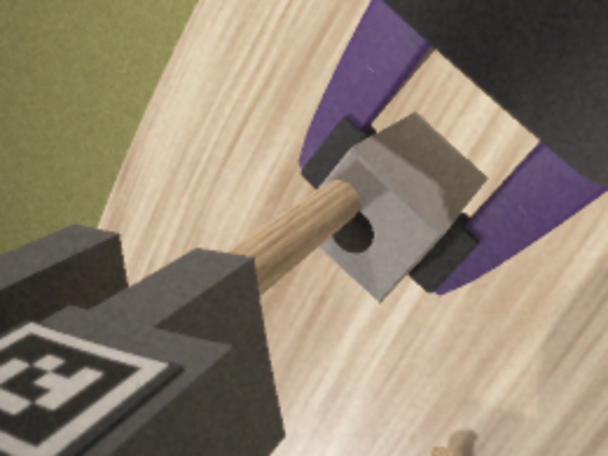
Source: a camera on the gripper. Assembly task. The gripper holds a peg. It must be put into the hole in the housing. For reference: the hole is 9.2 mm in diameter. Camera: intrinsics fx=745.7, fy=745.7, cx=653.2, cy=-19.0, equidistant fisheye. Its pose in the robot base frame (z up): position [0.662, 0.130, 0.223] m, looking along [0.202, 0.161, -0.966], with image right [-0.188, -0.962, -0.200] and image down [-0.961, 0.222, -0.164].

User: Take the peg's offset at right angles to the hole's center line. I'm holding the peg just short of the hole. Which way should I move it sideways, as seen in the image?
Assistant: Right.
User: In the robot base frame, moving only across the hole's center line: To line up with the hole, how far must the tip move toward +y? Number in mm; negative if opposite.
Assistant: 0
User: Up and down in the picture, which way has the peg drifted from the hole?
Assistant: Up
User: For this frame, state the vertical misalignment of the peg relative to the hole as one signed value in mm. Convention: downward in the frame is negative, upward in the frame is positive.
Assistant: +6 mm
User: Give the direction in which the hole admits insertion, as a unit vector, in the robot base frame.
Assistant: [0.20, 0.17, -0.96]
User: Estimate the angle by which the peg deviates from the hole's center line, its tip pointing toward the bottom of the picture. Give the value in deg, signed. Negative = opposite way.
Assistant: 0
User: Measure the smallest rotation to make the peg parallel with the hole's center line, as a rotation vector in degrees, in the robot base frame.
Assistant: [-1, 0, 0]
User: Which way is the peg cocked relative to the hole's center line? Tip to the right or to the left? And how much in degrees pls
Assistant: Left, 1°
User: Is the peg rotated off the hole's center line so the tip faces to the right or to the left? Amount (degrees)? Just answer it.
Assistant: Left, 1°
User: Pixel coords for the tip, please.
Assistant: [340, 200]
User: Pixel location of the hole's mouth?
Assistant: [351, 231]
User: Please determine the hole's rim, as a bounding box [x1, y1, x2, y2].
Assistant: [330, 208, 373, 253]
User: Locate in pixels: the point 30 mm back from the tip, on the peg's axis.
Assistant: [271, 252]
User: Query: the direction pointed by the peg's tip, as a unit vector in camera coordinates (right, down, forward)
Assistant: [-0.03, 0.00, 1.00]
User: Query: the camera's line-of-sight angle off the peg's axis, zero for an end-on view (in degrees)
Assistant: 28°
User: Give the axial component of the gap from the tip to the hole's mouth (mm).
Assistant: 1 mm
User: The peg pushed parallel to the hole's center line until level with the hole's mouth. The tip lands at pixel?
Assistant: [341, 199]
